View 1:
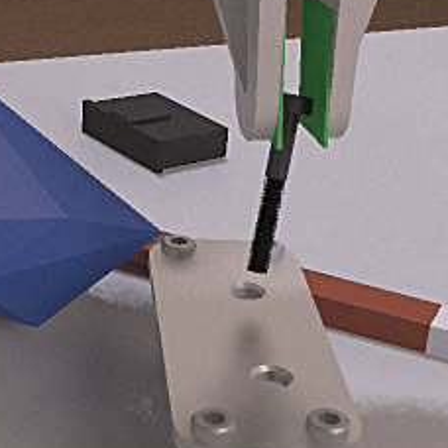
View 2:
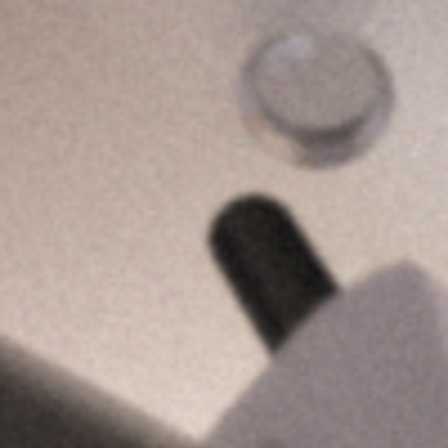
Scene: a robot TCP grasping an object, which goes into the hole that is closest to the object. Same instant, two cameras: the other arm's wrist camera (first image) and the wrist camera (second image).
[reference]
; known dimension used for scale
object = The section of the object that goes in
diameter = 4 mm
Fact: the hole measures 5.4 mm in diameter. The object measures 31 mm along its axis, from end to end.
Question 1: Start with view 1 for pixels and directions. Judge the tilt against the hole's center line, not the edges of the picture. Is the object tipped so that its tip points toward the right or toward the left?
Its tip points toward the left.
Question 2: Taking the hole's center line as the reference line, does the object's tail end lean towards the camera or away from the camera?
away
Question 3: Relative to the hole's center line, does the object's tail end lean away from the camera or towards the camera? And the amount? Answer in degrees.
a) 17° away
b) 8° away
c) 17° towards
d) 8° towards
a
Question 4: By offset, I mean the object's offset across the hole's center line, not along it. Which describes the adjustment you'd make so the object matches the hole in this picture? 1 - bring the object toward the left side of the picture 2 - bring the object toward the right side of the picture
1
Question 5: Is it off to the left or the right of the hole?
right
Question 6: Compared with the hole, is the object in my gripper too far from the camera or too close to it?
It's too close to the camera.
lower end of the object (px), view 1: (256, 271)
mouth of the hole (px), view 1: (246, 290)
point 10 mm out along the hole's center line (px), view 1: (252, 239)
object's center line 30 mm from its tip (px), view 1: (291, 98)
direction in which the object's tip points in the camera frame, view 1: [-0.20, 0.97, 0.13]
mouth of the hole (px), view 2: (315, 98)
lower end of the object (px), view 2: (251, 234)
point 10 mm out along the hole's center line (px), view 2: (305, 209)
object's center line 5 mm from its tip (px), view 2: (280, 281)
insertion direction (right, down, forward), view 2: [0.01, -0.53, 0.85]
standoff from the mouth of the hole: 5.9 mm
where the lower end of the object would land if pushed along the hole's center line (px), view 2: (258, 169)
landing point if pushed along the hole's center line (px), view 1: (253, 302)
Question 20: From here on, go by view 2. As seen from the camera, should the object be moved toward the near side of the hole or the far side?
near
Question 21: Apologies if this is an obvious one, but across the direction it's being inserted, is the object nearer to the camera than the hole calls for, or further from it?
further
